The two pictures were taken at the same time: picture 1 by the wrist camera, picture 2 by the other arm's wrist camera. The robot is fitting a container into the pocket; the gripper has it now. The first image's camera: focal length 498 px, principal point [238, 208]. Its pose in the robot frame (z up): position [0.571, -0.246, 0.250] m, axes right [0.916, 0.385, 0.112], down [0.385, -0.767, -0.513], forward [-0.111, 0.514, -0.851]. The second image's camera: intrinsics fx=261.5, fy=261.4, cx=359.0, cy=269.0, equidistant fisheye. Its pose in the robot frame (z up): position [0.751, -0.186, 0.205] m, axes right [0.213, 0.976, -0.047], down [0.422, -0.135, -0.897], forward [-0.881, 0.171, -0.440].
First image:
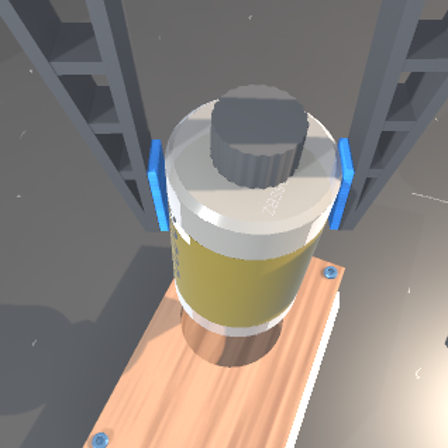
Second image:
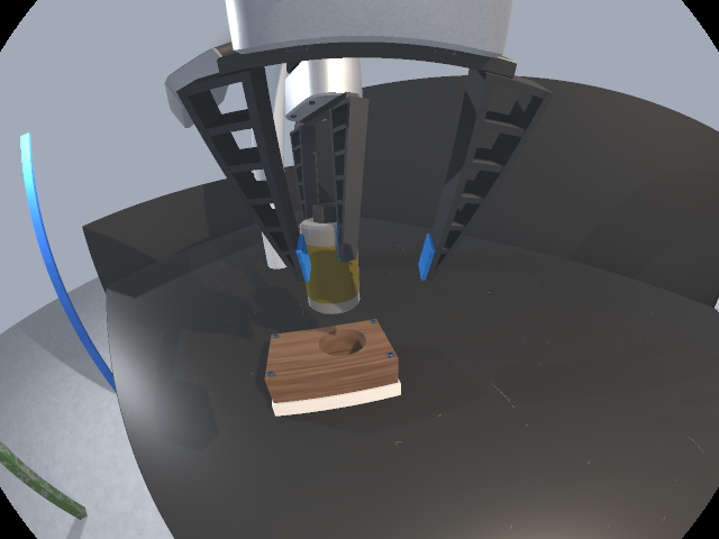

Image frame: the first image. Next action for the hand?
Tilt the container's back end 4 deg left, pivoting on its leading end. Move the container 2 mm left and 4 mm away from the camera. Then guide it straight in.
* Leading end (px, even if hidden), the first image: [236, 279]
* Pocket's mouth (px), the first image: [231, 315]
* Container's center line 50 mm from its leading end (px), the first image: [247, 201]
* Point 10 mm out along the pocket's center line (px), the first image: [231, 306]
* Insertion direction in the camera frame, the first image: [0.00, 0.56, 0.83]
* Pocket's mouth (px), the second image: [342, 341]
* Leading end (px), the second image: [334, 301]
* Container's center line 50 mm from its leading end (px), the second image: [329, 246]
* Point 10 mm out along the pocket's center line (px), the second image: [341, 332]
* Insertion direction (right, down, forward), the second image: [0.07, 0.94, 0.33]
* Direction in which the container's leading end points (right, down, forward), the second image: [0.03, 0.92, 0.38]
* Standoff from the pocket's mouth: 45 mm
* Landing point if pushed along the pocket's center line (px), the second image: [339, 344]
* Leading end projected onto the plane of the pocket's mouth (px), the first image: [237, 324]
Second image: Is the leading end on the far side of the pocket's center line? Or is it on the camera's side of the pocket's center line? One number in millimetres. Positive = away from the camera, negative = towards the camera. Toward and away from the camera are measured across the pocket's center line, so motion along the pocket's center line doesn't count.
-4
